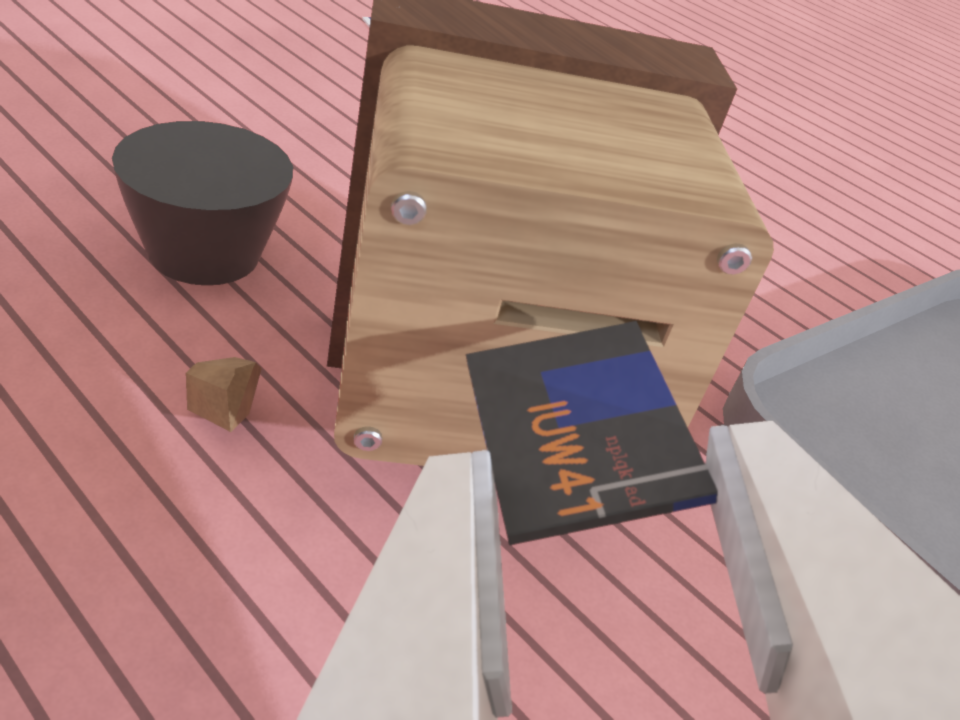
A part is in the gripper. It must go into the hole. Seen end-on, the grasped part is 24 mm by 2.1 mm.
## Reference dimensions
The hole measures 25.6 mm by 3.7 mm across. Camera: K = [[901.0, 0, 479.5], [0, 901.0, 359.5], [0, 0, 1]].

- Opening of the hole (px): [584, 323]
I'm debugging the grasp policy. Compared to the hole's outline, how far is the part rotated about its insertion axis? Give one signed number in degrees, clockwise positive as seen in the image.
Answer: -18°
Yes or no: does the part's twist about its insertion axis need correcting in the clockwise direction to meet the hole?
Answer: Yes
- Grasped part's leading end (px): [551, 342]
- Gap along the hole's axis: 0.008 m
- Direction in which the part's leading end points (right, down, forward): [-0.16, -0.63, 0.76]
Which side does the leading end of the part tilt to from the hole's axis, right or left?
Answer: Left
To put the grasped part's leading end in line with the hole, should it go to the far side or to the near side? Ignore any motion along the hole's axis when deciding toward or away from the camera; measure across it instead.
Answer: Far side
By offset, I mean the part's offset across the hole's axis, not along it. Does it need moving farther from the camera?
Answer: Yes.
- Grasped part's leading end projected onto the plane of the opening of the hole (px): [545, 307]
